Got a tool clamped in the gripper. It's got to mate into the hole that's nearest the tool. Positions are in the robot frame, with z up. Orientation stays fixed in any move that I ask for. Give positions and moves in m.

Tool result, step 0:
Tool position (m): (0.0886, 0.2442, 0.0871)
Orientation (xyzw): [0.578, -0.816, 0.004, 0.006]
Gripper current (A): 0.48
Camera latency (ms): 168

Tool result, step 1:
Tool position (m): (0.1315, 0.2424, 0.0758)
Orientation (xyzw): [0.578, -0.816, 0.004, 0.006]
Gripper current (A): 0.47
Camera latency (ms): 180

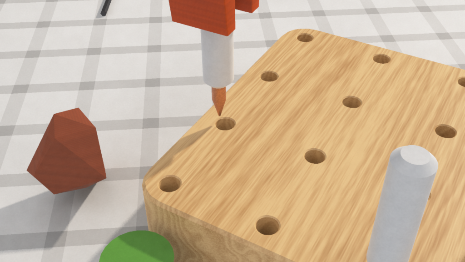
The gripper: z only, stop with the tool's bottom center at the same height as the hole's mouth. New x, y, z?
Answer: (0.1315, 0.2424, 0.0730)
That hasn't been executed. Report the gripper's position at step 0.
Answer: (0.0886, 0.2442, 0.0871)
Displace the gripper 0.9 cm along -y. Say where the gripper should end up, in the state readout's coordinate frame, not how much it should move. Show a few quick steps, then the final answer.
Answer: Now at (0.1315, 0.2424, 0.0758)
Move by (0.0000, -0.0090, 0.0000)
x: 0.1315 + 0.0000 = 0.1315
y: 0.2424 - 0.0090 = 0.2334
z: 0.0758 + 0.0000 = 0.0758
Answer: (0.1315, 0.2334, 0.0758)
